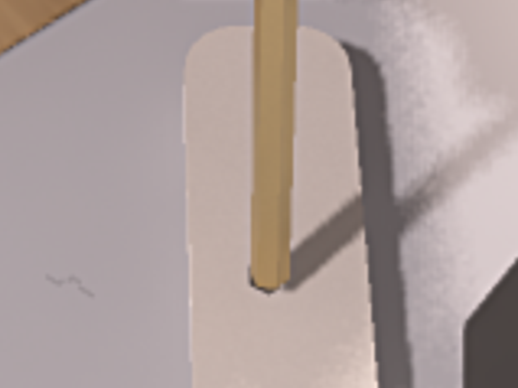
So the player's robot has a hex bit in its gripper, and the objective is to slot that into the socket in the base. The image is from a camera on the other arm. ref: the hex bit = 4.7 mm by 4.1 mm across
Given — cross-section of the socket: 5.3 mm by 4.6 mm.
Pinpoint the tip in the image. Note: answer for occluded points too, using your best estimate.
(270, 277)
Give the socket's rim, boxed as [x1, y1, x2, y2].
[248, 258, 287, 293]
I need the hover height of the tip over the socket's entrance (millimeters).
2 mm
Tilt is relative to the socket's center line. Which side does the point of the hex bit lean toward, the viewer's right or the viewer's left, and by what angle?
The viewer's right, 3°
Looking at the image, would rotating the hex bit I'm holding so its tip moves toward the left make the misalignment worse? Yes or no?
No
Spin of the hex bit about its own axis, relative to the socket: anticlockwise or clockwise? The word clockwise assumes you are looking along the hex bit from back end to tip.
anticlockwise
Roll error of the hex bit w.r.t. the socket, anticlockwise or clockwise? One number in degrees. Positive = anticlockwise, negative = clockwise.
17
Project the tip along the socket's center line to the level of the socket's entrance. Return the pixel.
(269, 287)
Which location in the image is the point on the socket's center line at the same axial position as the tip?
(268, 266)
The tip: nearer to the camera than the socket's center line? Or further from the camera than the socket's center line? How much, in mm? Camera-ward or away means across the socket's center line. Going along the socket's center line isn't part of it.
nearer, 2 mm
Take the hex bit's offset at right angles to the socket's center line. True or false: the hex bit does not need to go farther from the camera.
False
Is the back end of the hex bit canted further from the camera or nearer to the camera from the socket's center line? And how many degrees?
further, 12 deg
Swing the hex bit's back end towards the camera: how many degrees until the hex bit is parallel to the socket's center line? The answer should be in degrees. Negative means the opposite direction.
12
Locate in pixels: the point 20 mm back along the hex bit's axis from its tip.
(272, 152)
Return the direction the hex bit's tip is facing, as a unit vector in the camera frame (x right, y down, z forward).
[-0.02, 0.67, 0.74]
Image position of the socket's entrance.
(267, 276)
